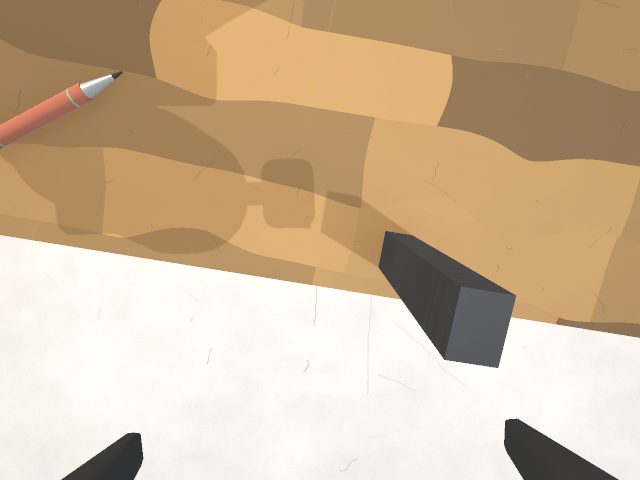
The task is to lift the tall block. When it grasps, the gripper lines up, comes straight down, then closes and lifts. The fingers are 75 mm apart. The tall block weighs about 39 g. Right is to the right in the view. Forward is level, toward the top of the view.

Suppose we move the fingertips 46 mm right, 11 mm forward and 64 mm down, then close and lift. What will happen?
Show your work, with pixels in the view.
Open fingertips: [343, 300] and [549, 293]
Their height above the table: 90 mm
Way in: clear.
The fingers overlap it by 31 mm from their tips.
Width at the pads: 18 mm
Once gripped, the pads press on it head-on.
Weight: about 39 g
Center of mass: [423, 276], 0 mm horizontally from the middle of where it's gripped
The pads can hold that.
Answer: It's held firmly, and lifts cleanly.
